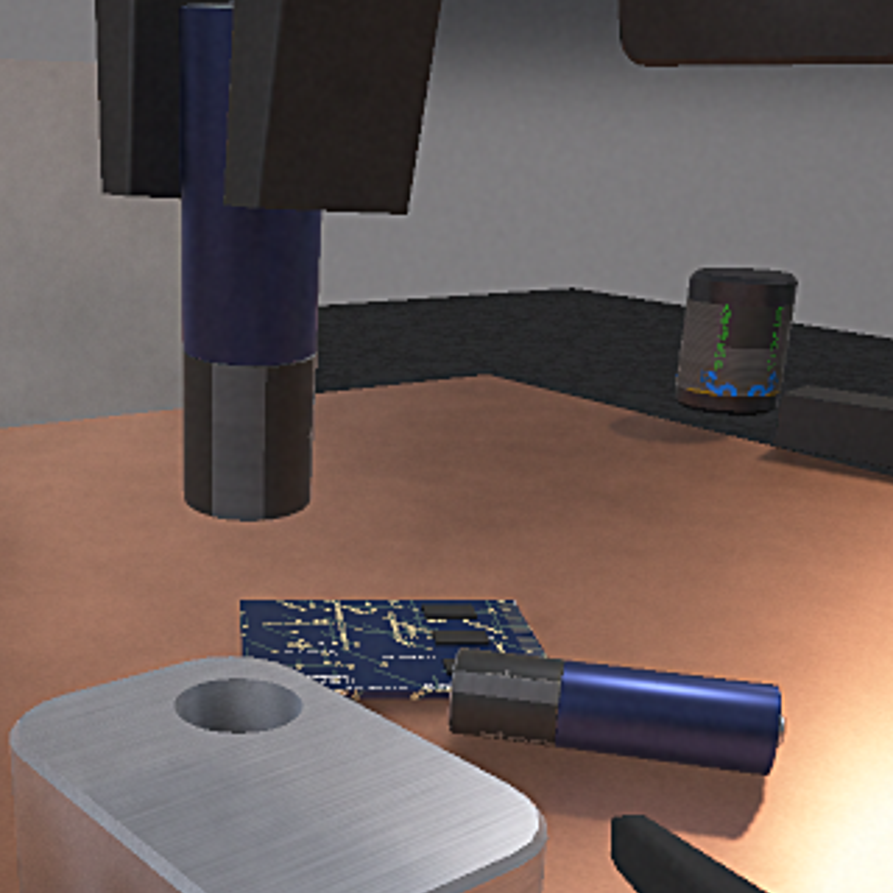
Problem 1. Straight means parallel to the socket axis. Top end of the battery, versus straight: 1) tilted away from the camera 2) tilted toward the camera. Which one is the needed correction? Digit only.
1
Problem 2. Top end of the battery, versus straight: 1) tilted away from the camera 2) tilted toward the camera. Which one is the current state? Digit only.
2
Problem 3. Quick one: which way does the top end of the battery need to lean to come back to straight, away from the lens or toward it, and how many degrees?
Away from the lens, 5°
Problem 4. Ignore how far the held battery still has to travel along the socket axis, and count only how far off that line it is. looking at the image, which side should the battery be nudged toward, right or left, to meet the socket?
left
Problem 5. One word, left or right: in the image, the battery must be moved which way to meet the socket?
left
